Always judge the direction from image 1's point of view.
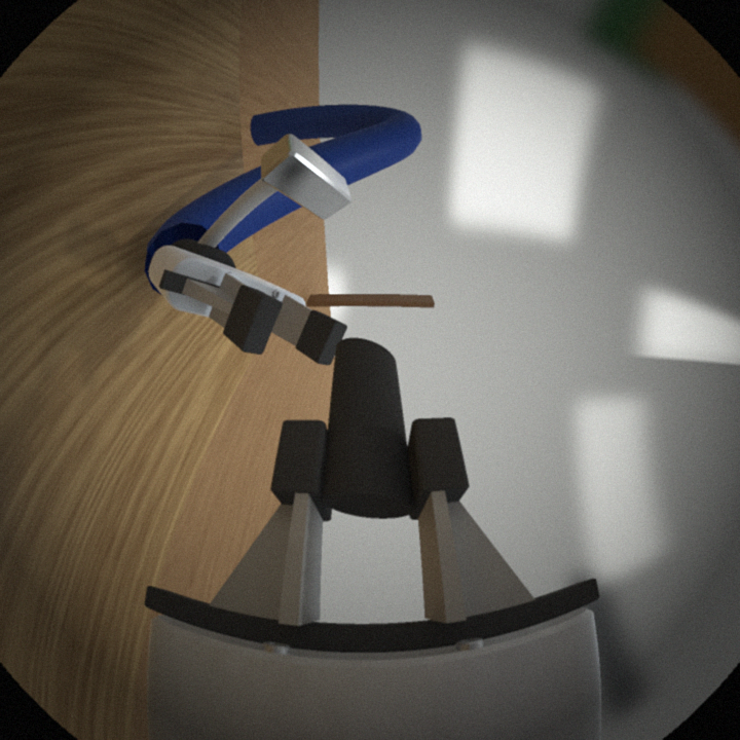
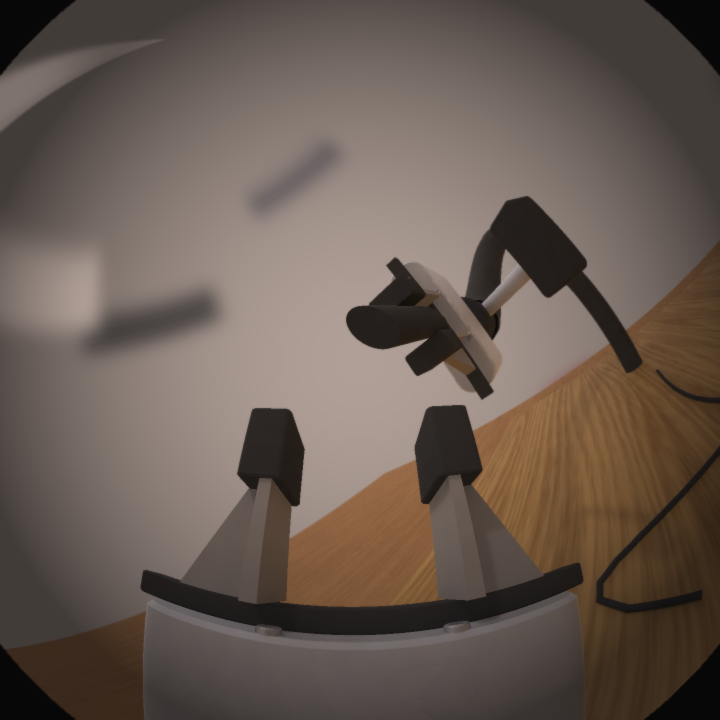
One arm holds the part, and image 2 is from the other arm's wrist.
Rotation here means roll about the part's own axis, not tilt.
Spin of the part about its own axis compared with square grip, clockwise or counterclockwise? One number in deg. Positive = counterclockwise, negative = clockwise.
-31
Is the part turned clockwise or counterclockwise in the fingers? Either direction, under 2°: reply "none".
clockwise
